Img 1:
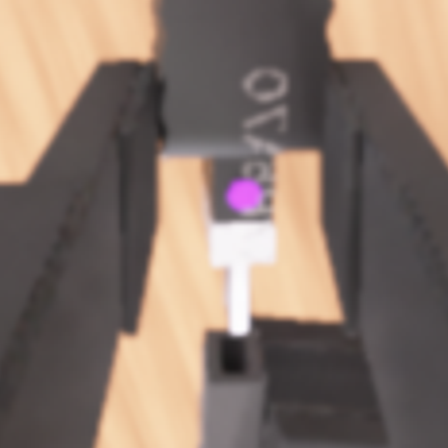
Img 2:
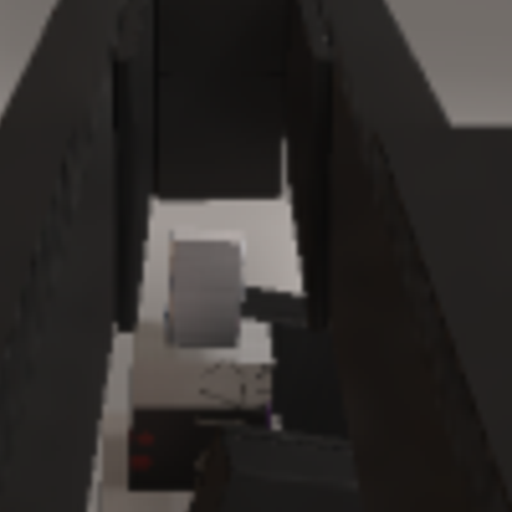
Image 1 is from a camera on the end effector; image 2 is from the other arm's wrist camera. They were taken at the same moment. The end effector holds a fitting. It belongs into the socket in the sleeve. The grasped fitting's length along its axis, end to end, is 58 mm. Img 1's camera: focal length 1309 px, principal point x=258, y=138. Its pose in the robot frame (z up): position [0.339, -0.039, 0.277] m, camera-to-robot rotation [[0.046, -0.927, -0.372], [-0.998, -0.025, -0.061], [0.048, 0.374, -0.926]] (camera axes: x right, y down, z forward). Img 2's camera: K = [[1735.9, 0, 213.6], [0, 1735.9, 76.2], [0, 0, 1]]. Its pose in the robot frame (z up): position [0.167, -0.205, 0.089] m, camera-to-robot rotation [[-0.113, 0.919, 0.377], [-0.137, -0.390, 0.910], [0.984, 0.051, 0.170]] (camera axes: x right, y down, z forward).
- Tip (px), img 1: x=236, y=317
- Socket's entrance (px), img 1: x=233, y=354
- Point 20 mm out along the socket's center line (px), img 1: x=239, y=231
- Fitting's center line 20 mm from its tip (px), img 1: x=236, y=188
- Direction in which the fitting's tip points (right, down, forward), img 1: [-0.01, 0.90, 0.43]
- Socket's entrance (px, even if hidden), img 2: x=216, y=184
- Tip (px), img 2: x=208, y=235
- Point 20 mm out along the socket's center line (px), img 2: x=213, y=352
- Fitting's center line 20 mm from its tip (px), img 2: x=199, y=395
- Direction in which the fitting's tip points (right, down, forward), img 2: [0.05, -0.90, -0.42]
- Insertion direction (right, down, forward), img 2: [0.02, -0.92, -0.39]
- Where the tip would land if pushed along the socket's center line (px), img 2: x=209, y=186
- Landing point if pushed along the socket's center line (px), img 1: x=234, y=351

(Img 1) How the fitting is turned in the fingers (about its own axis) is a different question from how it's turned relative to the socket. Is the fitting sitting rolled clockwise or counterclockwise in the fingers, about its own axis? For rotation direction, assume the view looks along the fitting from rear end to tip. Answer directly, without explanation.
Counterclockwise

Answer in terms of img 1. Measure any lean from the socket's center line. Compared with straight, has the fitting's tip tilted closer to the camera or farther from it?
Closer to the camera.

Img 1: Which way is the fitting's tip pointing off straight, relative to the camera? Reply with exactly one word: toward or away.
toward

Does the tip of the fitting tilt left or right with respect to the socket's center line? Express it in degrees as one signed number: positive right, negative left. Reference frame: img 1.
2.4

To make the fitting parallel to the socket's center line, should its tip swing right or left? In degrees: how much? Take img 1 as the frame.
Left, 2.4°
